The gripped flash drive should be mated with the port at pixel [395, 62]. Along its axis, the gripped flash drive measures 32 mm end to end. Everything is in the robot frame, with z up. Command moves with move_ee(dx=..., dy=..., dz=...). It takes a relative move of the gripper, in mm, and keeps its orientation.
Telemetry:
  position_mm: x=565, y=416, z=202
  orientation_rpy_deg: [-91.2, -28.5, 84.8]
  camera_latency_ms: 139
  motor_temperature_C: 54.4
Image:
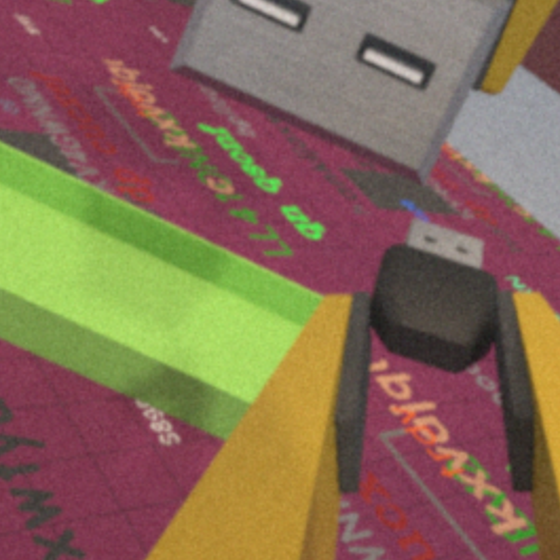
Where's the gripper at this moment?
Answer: x=565, y=416, z=202
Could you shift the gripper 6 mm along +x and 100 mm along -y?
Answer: move_ee(dx=6, dy=-100, dz=0)
